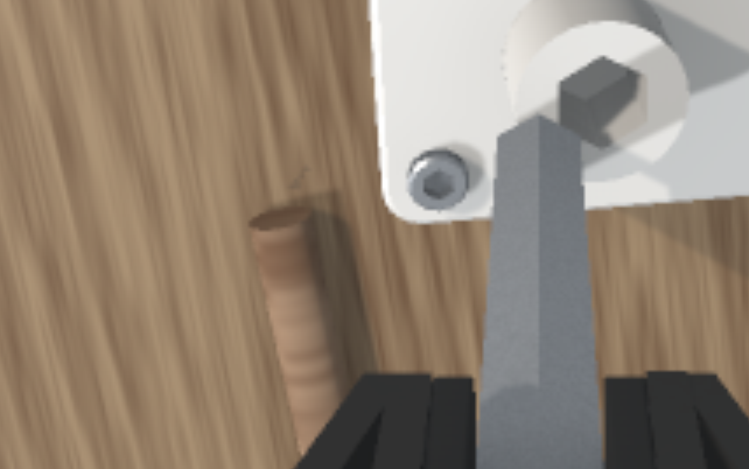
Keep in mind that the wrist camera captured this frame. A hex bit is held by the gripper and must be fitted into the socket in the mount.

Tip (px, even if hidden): [538, 156]
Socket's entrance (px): [602, 102]
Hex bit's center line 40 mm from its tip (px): [539, 386]
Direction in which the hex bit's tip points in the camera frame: [0.00, -0.19, 0.98]
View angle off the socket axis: 28°
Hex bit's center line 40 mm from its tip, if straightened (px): [615, 438]
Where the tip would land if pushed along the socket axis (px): [536, 147]

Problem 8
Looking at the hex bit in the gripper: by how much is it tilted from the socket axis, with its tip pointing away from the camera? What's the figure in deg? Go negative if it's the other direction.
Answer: 8

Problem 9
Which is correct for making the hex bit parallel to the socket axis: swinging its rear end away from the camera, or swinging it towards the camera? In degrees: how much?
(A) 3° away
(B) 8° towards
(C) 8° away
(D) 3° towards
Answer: C

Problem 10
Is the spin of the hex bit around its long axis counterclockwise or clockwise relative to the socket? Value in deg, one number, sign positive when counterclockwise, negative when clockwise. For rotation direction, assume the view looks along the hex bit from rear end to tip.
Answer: -2

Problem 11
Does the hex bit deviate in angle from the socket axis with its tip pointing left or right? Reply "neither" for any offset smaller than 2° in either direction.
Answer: Right

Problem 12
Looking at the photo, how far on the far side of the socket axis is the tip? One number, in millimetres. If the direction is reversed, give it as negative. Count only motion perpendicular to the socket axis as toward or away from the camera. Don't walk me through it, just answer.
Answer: 2.2

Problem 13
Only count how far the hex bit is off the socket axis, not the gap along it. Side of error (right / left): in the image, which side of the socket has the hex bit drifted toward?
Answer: Left
